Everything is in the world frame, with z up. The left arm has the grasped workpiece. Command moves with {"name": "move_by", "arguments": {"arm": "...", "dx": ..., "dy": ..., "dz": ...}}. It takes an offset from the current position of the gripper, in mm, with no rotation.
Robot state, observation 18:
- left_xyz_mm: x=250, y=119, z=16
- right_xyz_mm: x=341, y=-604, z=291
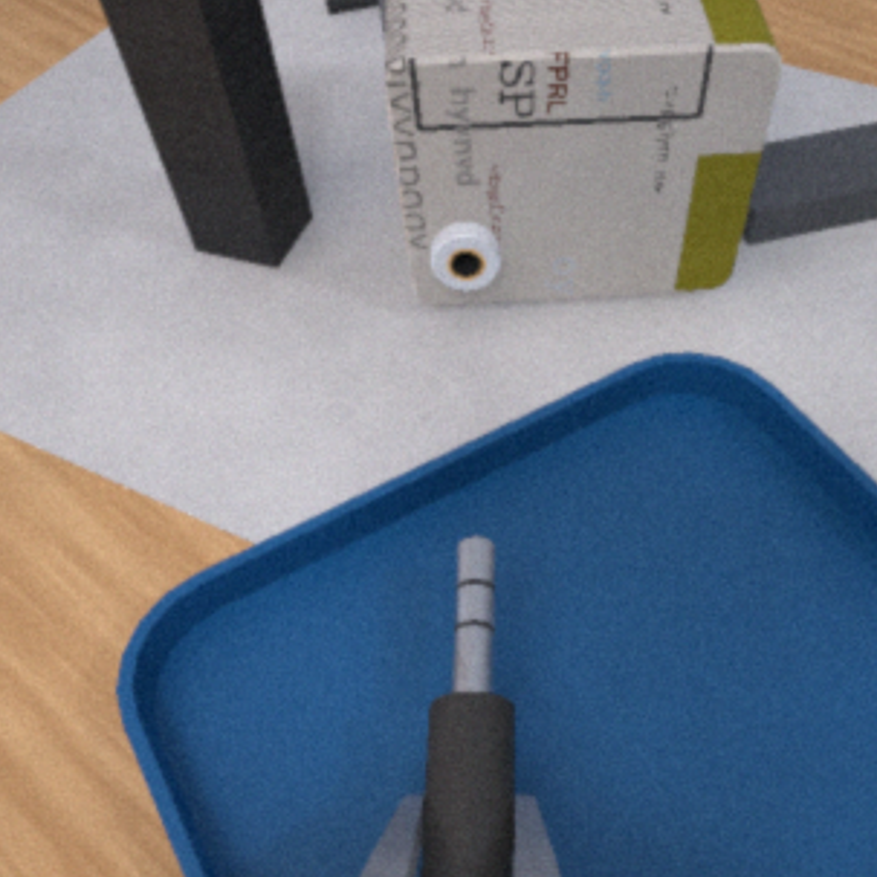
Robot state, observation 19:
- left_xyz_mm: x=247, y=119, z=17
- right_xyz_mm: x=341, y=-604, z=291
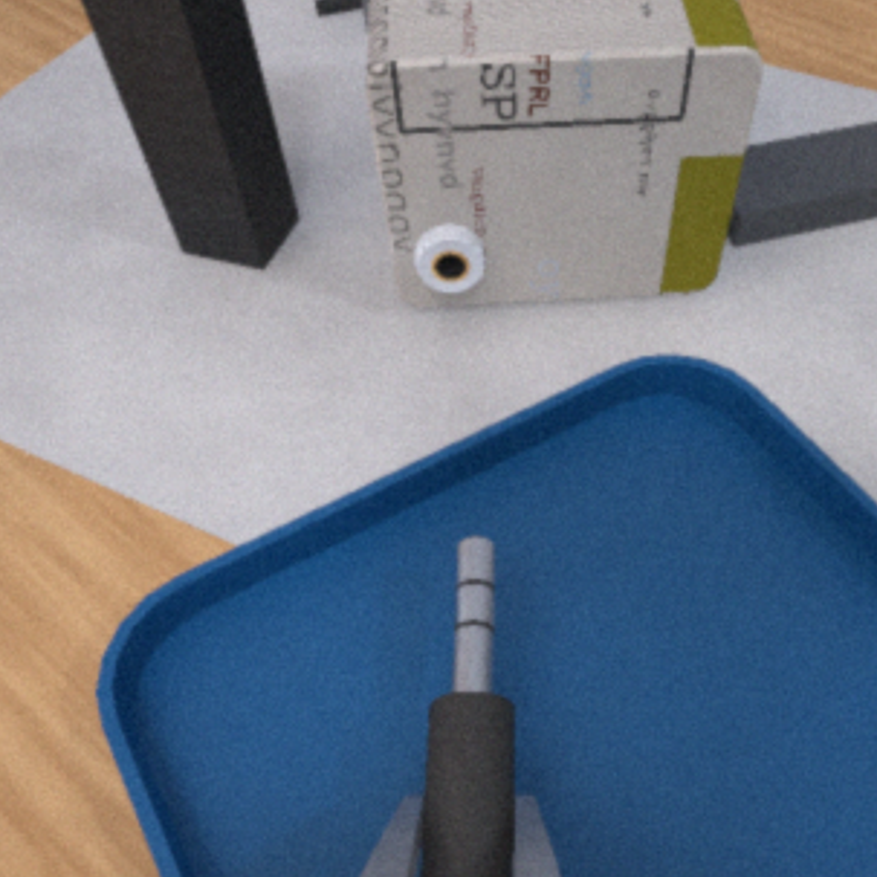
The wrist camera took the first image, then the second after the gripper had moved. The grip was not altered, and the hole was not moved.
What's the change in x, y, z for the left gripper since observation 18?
x=-3, y=0, z=1
